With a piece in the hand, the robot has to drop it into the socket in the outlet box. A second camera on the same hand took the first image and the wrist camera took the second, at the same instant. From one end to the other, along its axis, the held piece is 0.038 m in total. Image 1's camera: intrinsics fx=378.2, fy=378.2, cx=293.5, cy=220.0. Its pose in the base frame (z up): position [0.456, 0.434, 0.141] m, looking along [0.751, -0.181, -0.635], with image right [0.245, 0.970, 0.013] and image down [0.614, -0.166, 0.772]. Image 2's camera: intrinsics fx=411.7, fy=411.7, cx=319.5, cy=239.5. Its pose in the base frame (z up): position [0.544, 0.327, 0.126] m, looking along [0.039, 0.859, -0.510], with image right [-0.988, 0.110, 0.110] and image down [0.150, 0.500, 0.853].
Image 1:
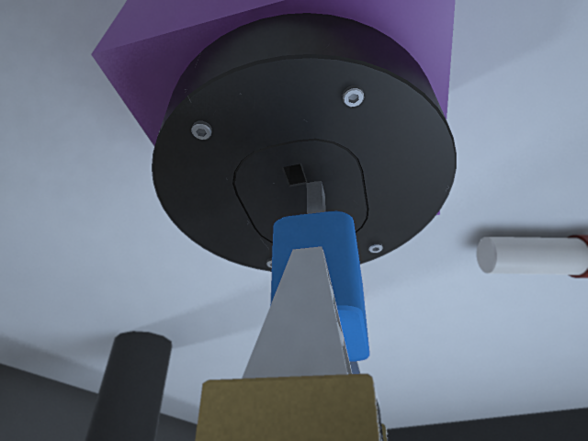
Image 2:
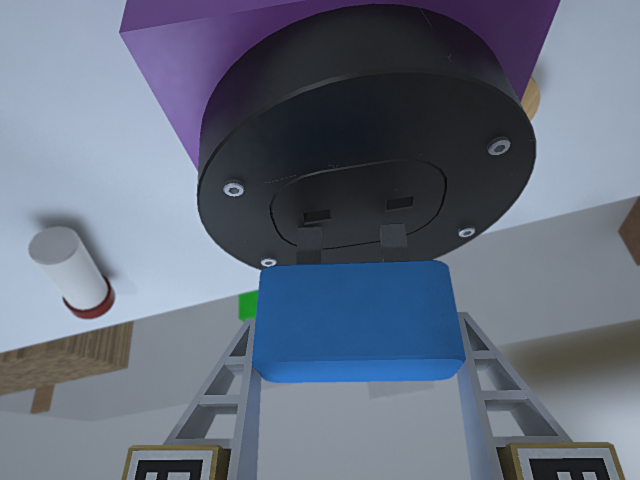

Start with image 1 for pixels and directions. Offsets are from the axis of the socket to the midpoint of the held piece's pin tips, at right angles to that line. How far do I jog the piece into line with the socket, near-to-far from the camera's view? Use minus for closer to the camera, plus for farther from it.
-1.7 mm
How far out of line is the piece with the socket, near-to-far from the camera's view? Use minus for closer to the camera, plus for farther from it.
+1.7 mm
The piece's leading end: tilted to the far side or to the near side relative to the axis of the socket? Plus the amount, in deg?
7° to the near side
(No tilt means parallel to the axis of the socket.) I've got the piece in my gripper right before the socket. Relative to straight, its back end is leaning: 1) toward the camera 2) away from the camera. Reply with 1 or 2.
2
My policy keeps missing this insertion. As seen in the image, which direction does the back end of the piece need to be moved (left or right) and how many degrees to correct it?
Right, 2 degrees
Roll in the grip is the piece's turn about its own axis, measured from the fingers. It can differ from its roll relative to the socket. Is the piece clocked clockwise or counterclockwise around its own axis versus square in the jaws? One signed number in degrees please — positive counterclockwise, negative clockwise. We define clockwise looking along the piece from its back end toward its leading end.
-1
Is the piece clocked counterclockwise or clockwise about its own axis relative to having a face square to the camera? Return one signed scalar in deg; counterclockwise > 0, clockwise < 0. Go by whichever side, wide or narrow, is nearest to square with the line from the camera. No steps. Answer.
7
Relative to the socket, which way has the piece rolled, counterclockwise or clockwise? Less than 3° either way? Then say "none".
none
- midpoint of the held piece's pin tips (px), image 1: x=321, y=210
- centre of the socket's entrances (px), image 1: x=304, y=201
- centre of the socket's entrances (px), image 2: x=358, y=210
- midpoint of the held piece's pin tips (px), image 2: x=350, y=228
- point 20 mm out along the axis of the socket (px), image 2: x=371, y=279
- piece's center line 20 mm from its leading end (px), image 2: x=353, y=296
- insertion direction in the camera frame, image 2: [-0.11, -0.85, 0.51]
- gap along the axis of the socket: 2.1 mm
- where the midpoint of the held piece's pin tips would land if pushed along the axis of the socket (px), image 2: x=349, y=221
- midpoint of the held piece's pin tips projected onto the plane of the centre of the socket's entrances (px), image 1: x=321, y=204
